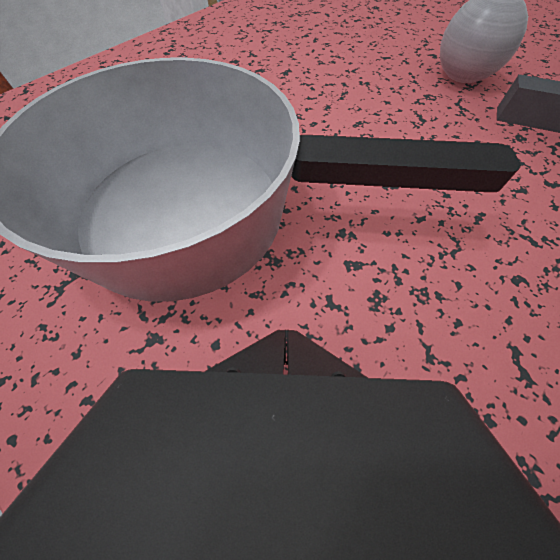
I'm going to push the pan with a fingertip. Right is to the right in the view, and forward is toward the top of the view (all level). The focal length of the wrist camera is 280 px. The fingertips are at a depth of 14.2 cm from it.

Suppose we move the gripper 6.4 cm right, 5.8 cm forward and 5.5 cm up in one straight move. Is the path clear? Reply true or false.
true

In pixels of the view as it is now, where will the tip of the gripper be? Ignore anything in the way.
[435, 163]

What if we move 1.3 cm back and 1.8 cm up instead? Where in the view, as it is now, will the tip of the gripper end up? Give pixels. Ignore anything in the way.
[287, 349]

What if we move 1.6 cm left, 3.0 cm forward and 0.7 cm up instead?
[255, 276]

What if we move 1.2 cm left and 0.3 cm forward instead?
[263, 329]

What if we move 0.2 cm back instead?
[286, 337]

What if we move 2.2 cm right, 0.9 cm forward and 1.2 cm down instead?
[325, 325]
